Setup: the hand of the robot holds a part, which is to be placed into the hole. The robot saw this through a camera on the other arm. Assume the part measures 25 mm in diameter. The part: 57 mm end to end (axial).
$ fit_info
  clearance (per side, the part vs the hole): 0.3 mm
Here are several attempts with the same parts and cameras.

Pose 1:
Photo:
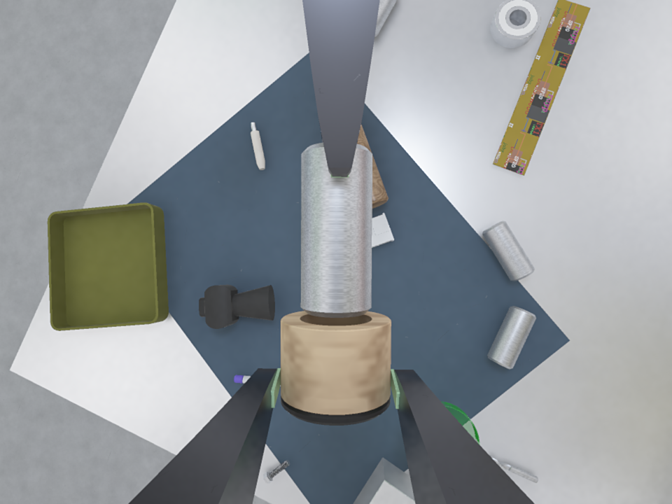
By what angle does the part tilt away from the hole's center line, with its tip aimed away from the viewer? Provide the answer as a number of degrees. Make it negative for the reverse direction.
0.0
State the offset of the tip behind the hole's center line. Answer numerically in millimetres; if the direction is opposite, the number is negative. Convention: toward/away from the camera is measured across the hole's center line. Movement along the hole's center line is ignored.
0.0
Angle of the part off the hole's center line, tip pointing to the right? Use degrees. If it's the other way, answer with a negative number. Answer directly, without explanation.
0.0
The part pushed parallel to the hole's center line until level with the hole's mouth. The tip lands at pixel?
[335, 318]

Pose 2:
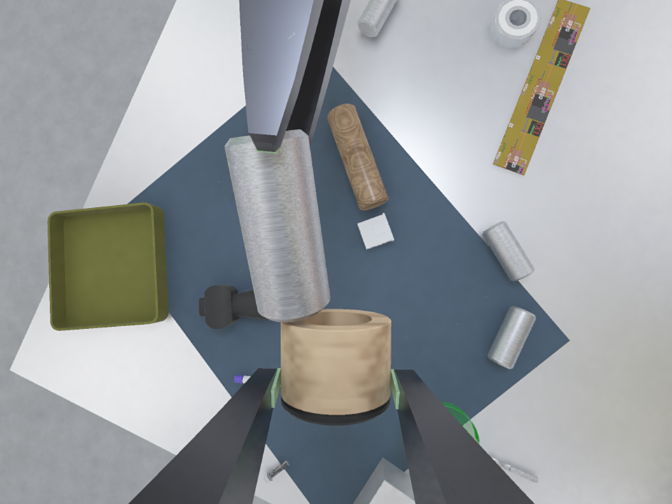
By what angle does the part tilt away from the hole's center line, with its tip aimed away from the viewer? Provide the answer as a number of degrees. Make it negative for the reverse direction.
16.1
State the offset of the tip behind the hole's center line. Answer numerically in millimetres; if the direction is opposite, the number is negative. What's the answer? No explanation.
-3.7
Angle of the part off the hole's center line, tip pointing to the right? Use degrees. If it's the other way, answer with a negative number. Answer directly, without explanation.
8.1
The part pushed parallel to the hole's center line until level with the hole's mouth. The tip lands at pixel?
[295, 320]

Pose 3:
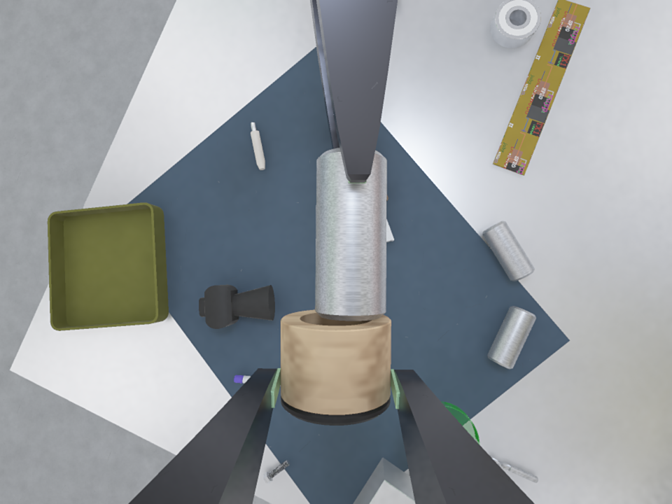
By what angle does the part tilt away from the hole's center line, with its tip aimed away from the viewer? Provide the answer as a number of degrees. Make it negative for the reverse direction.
-3.0
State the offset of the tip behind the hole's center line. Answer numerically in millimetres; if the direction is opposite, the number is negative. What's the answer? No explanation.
-0.4
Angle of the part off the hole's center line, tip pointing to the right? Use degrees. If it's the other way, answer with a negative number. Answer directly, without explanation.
-0.1
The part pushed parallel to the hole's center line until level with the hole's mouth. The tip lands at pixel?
[350, 318]

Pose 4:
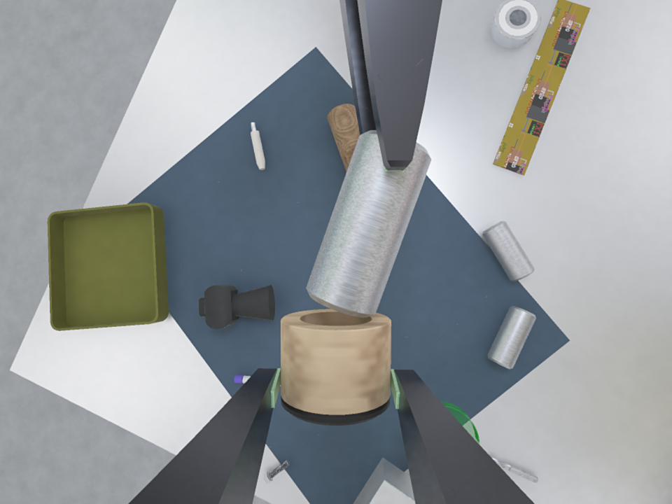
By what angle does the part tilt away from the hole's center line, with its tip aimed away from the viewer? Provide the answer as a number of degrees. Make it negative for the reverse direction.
2.7
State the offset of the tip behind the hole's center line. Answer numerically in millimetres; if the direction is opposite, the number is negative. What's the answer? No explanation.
-5.7
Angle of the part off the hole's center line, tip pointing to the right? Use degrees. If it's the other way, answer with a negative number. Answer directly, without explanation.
-19.1
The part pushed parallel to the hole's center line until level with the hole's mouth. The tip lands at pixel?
[338, 321]

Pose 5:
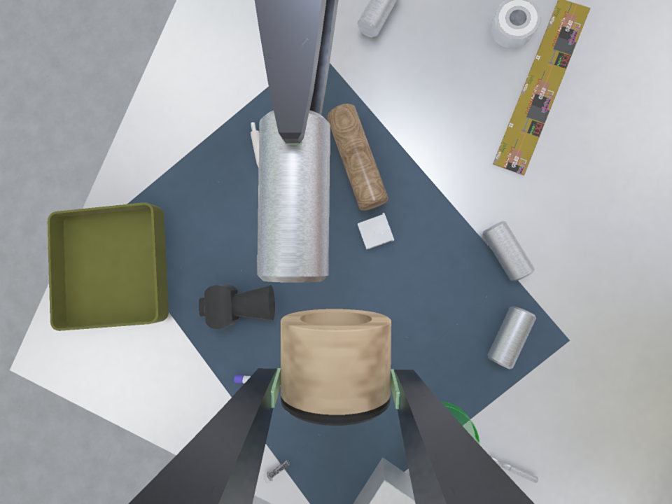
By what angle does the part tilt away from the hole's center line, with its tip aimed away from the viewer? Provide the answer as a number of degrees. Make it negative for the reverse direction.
-2.4
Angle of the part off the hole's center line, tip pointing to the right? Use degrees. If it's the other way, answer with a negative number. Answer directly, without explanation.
-0.4
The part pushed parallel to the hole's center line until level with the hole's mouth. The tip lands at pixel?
[292, 318]

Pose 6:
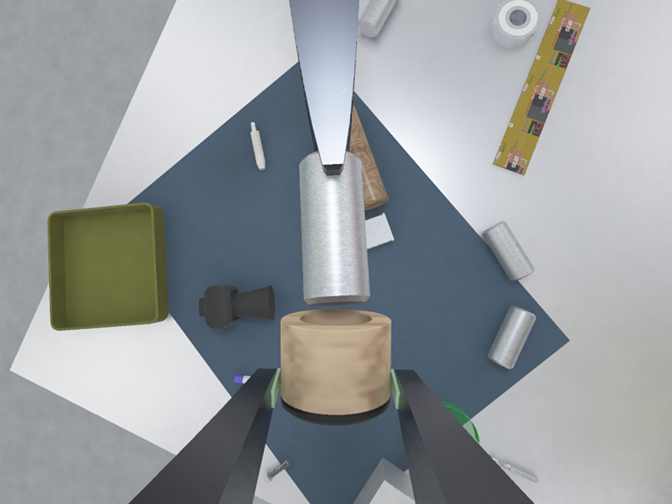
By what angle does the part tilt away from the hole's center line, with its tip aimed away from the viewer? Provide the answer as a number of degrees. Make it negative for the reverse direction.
-12.3
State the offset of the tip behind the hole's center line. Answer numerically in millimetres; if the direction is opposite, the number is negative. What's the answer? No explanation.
7.8
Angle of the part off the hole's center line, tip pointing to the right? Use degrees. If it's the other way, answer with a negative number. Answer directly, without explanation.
3.3
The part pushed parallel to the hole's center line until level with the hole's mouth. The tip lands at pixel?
[337, 314]

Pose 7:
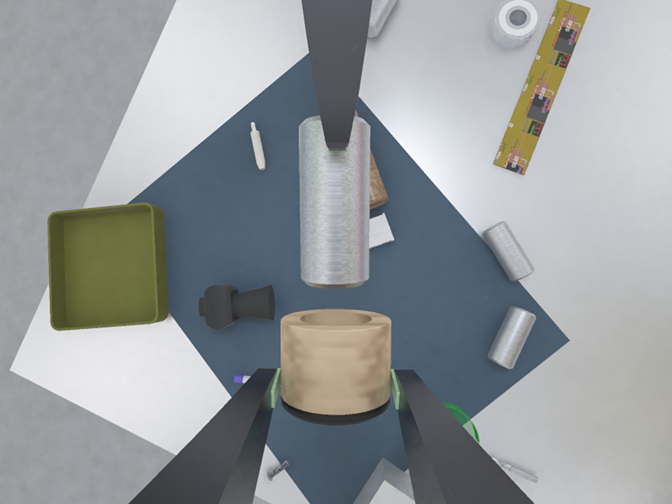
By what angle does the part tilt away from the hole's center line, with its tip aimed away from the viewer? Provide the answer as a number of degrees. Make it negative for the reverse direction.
5.8
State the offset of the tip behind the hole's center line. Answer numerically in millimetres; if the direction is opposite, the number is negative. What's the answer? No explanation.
5.1
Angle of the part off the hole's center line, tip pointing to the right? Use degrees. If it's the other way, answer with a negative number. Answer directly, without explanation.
0.5
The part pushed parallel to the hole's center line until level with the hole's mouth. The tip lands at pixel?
[334, 315]

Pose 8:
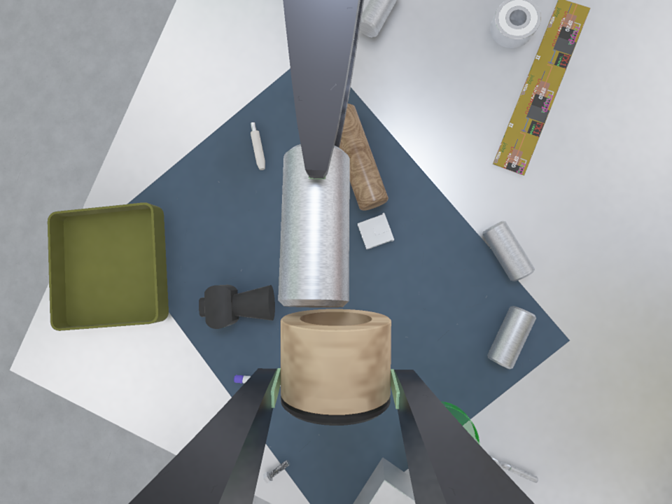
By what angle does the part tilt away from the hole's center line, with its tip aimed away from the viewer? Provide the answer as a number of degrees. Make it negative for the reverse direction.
-11.1
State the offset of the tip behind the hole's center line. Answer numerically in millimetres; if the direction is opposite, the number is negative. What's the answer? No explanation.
0.3
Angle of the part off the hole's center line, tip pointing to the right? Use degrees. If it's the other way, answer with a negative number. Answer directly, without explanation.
-0.7
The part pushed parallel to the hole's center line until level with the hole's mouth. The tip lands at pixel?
[313, 317]
